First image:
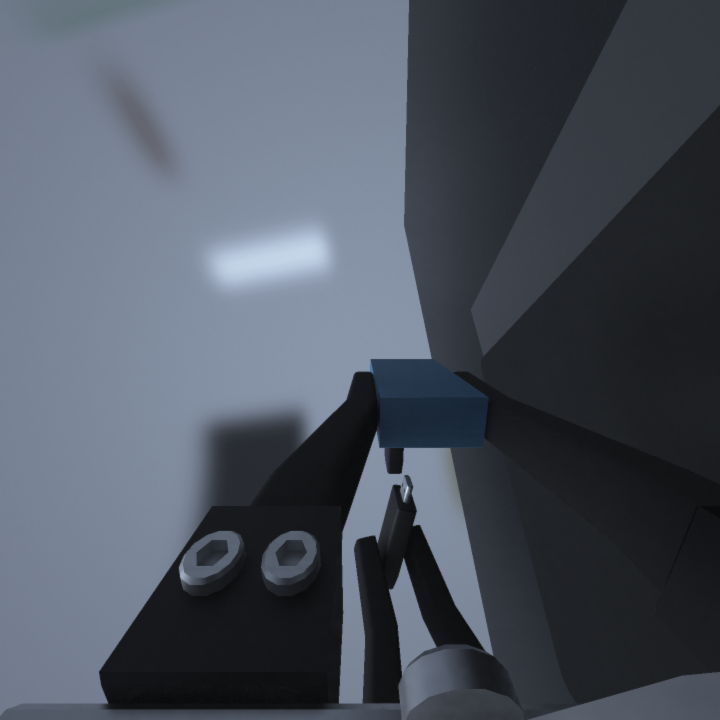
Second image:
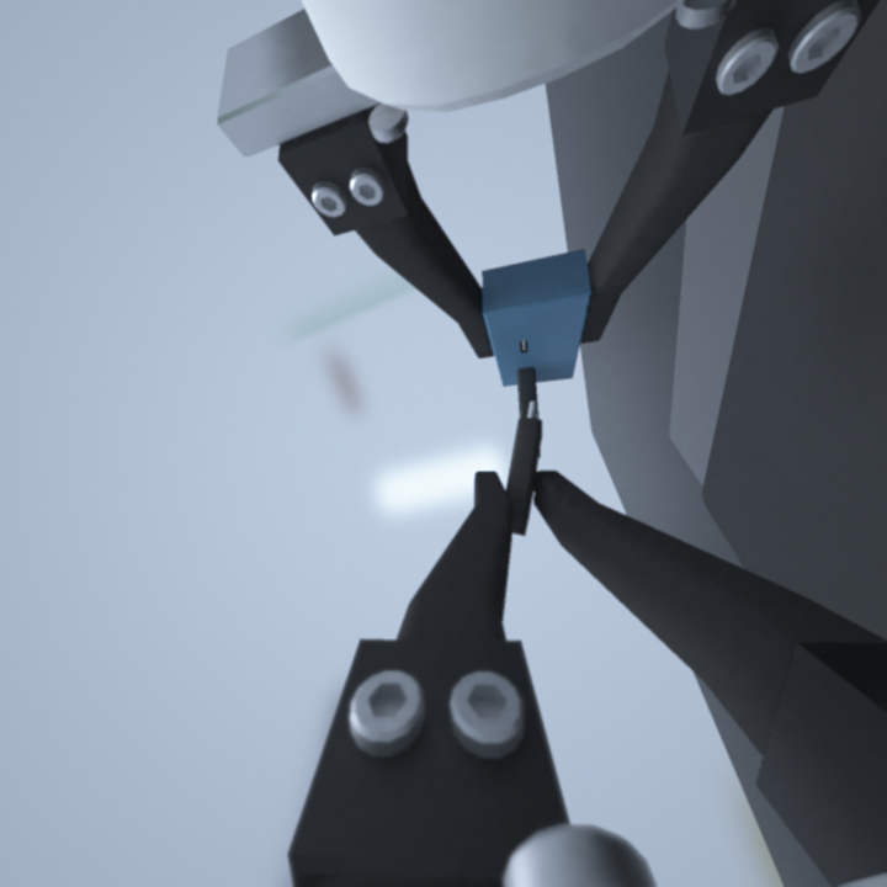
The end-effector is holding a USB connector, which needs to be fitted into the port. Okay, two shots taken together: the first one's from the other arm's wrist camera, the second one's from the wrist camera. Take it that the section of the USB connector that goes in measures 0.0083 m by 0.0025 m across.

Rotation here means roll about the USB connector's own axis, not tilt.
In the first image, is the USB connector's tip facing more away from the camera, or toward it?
Toward
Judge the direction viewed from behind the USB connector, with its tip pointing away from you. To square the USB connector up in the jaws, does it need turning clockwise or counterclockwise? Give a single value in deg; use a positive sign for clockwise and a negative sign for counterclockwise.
15
